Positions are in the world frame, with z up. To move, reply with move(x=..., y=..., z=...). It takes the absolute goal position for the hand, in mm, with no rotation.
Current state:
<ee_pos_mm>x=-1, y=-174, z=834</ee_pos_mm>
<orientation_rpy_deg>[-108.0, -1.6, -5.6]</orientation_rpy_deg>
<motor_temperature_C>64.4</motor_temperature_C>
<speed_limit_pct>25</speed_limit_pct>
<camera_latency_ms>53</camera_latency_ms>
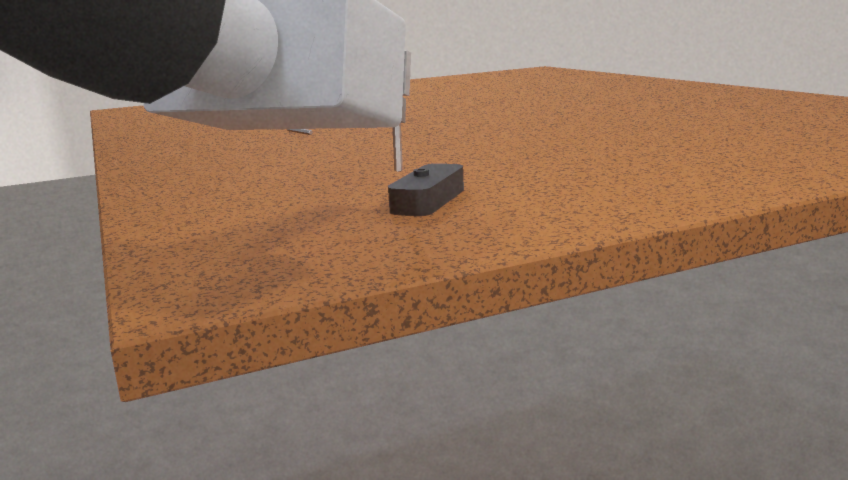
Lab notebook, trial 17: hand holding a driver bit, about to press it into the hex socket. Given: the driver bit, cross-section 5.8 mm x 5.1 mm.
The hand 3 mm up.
move(x=-1, y=-174, z=837)
